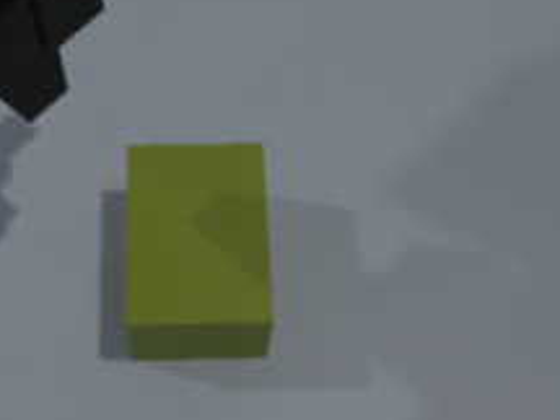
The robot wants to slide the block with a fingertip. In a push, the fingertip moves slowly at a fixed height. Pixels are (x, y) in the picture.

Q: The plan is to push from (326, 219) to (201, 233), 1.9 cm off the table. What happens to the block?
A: It slides, and turns counterclockwise by about 35° (seen from above).

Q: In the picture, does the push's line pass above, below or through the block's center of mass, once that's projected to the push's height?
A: Above it

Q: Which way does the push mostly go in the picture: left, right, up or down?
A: left
